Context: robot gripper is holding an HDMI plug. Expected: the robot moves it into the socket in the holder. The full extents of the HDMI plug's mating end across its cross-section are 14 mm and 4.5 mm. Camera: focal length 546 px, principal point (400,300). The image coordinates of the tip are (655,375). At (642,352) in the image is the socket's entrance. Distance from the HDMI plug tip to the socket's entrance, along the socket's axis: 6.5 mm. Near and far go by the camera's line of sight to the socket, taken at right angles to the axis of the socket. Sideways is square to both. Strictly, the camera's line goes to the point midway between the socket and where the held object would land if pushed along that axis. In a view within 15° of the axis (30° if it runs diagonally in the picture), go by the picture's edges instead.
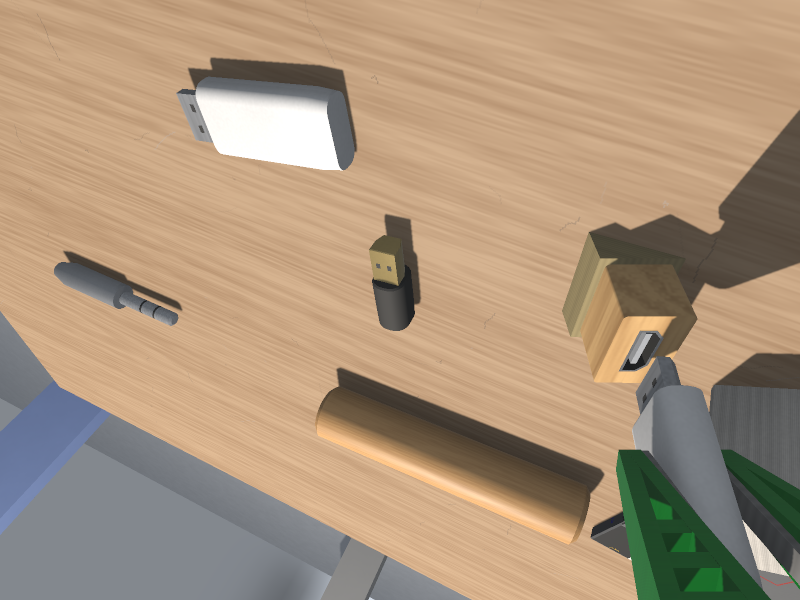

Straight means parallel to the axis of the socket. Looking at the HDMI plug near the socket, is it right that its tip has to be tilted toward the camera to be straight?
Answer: Yes

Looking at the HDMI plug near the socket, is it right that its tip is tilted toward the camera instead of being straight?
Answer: No

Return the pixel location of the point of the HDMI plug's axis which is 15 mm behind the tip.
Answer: (671,436)

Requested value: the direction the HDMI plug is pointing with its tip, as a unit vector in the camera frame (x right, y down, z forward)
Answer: [0.10, -0.74, 0.66]

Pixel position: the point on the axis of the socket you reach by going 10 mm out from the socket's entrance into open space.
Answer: (655,389)

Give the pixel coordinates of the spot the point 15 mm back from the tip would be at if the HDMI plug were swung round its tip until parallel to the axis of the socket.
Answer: (678,437)

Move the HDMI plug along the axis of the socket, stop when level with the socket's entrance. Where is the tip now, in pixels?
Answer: (647,351)

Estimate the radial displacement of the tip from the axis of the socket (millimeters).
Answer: 1.1

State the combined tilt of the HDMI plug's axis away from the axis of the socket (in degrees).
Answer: 6
